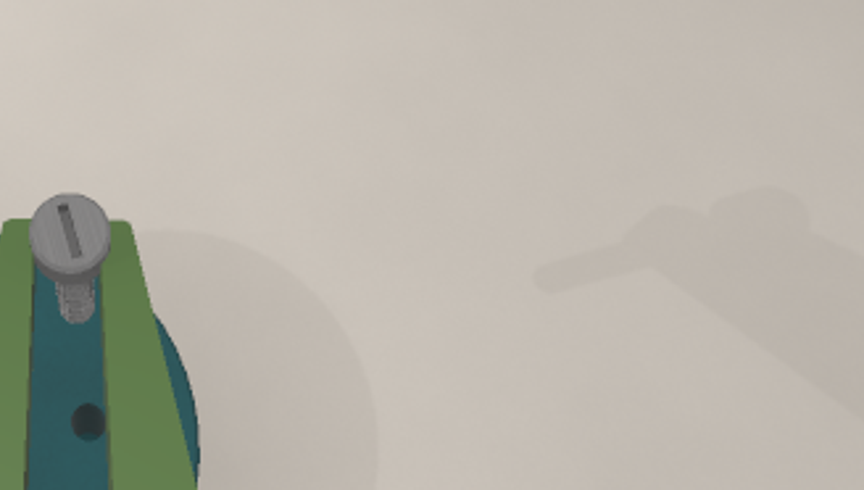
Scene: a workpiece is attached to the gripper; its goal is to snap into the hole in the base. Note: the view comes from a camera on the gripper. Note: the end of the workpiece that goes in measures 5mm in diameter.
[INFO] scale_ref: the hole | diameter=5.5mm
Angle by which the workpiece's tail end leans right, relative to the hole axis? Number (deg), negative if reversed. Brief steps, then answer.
Bottom at (77, 305)
20 mm back along its center line: (71, 253)
If it were straight, that would be at (75, 242)
The difference has a component of 3.8 px left
At about 8.27 px/mm, that's 3.8 / 8.27 = 0.5 mm
Its tail end leans asin(0.5 / 20) = 1° that way, so its bottom points right
So: -1
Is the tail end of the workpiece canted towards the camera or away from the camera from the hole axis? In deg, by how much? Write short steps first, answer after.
If it were straight, the workpiece would be seen about 21° from end-on
It's seen about 17° from end-on
Its tail end leans 21 - 17 = 4° towards the camera, so its bottom points away from the camera
So: Towards, 4°
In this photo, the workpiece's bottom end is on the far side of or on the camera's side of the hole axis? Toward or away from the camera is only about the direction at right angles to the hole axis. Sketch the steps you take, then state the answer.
Bottom at (77, 305), hole at (88, 422)
Gap along the axis ≈ 35.5 mm
Pushed straight in, it lands at (78, 389)
Its miss has a component of 32.3 px away from the camera
Scale that way ≈ 6.72 px/mm
Offset = 32.3 / 6.72 = 4.8 mm
So: Far side
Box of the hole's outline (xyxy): [71, 403, 106, 441]
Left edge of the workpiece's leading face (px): (59, 305)
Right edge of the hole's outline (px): (106, 422)
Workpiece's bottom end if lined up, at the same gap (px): (88, 341)
